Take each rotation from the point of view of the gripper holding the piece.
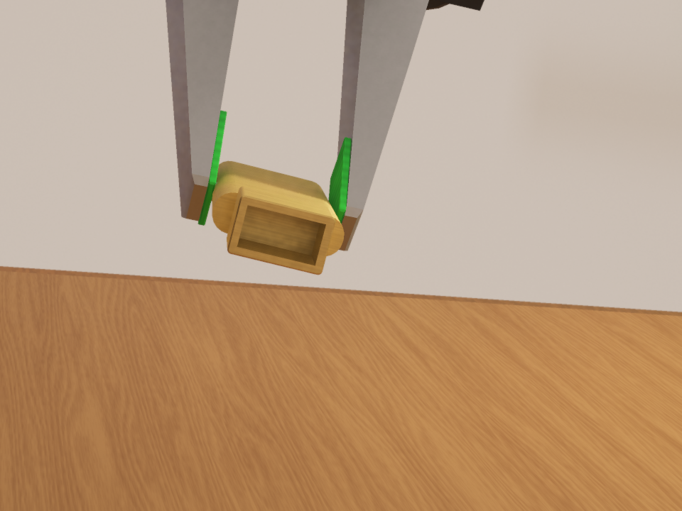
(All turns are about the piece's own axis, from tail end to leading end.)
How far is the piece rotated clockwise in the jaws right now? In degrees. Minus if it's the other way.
-2
